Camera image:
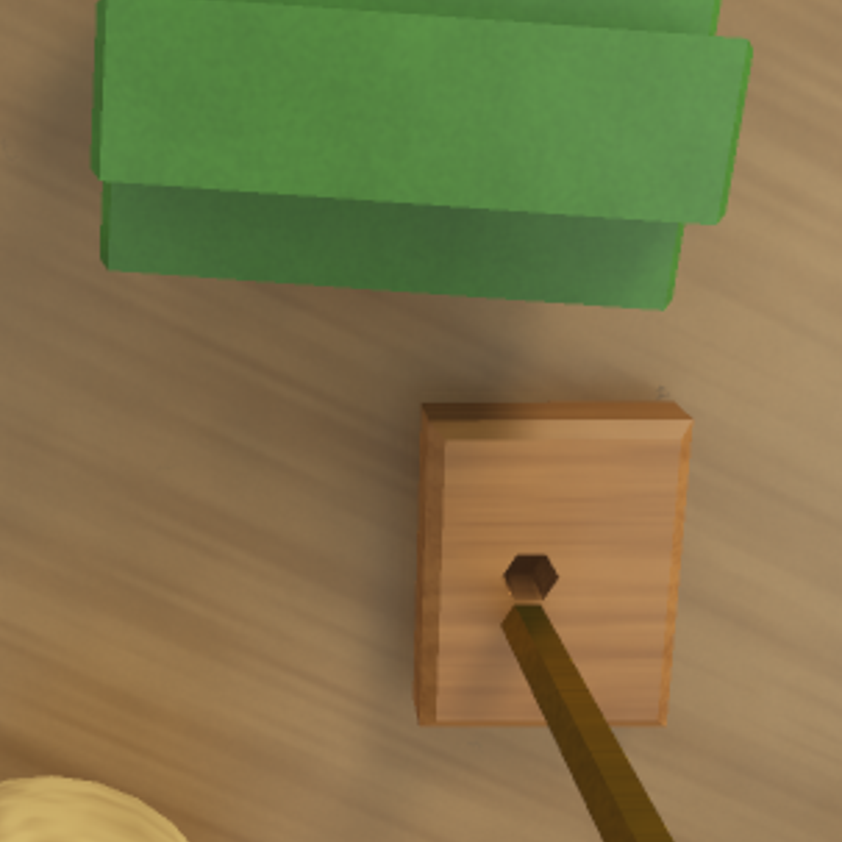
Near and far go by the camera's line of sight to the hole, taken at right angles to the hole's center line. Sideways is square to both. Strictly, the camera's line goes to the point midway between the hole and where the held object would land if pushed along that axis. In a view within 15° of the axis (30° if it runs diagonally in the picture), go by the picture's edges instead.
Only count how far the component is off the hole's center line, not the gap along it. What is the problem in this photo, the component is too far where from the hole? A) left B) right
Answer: A
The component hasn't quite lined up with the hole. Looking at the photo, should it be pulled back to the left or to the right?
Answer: It should be pulled back to the right.
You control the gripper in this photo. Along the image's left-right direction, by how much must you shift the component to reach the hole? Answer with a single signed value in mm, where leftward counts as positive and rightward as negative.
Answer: -3 mm
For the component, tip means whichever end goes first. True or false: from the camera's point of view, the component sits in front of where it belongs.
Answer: False
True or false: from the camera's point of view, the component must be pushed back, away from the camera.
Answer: False
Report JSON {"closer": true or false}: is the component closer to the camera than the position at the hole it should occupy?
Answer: {"closer": false}
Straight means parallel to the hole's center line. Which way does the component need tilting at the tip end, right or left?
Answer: Right
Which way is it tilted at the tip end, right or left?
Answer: left
